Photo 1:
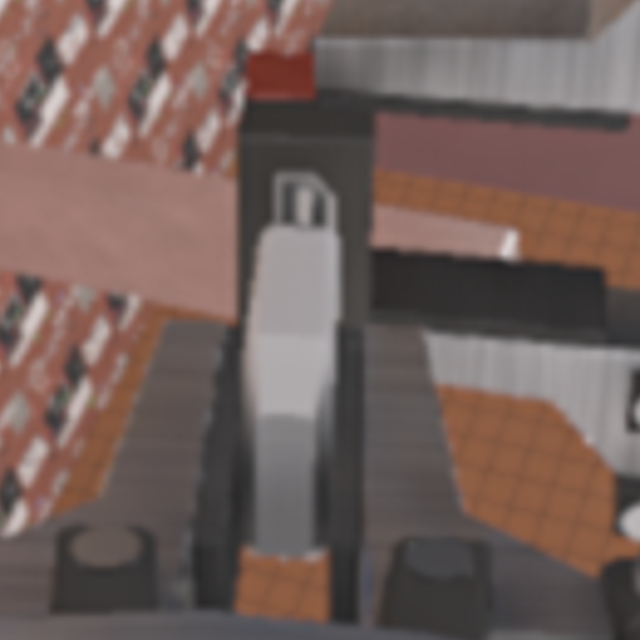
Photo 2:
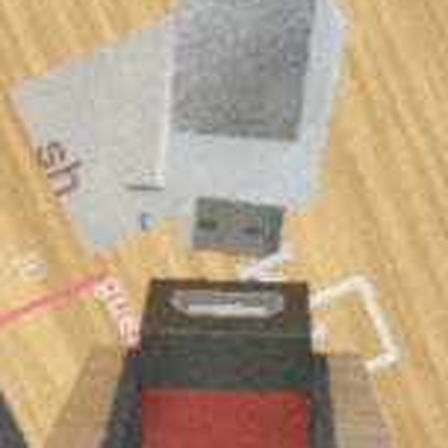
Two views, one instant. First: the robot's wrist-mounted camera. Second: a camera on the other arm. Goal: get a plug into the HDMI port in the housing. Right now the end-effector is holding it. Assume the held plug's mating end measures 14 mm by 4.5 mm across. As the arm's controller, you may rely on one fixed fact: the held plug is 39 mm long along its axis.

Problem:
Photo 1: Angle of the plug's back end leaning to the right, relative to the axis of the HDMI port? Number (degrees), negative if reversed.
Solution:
0
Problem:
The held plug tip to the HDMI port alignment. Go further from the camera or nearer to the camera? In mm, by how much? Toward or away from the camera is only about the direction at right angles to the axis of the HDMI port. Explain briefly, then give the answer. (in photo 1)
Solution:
Photo 1: leading end at (301, 287), HDMI port at (304, 241)
Photo 2: leading end at (227, 247), HDMI port at (227, 304)
Let g be the gap along the axis, d the offset away from photo 1's camera, and s the offset to the right in photo 1
s ≈ 0.0 mm
In photo 1 it looks 4.6 mm out along the axis: 0.48 g + 0.88 d = 4.6
In photo 2 it looks 7.8 mm out along the axis: 0.84 g + 0.04 d - 0.54 s = 7.8
Solving: g = 9.3 mm, d = 0.2 mm
Final answer: nearer, 0.2 mm
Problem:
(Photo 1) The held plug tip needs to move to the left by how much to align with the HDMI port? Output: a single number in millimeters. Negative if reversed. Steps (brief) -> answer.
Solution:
Leading end at (301, 287), HDMI port at (304, 241)
Gap along the axis ≈ 9.3 mm
Pushed straight in, it lands at (303, 242)
Its miss has a component of 0.2 px to the left
Scale that way ≈ 9.57 px/mm
Offset = 0.2 / 9.57 = 0.0 mm
Final answer: 0.0
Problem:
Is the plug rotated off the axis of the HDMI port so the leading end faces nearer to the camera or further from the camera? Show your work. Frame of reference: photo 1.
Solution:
If it were straight, the plug would be seen about 30° from end-on
It's seen about 24° from end-on
Its back end leans 30 - 24 = 6° nearer to the camera, so its leading end points further from the camera
Final answer: further
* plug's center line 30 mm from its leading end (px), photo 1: (289, 433)
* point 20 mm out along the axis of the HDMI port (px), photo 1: (297, 343)
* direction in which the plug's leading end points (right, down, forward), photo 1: [0.04, -0.36, 0.93]
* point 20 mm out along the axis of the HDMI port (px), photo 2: (229, 177)
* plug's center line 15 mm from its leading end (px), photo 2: (241, 147)
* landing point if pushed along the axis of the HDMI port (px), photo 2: (226, 304)
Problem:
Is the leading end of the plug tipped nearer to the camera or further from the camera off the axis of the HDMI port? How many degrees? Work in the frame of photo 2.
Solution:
0°
